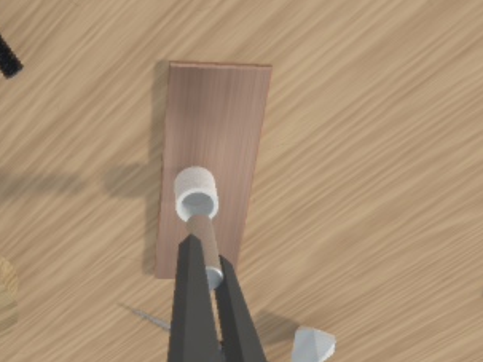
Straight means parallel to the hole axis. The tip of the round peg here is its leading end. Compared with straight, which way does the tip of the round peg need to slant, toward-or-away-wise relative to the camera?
Toward the camera

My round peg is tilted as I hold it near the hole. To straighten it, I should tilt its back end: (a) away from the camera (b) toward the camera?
a
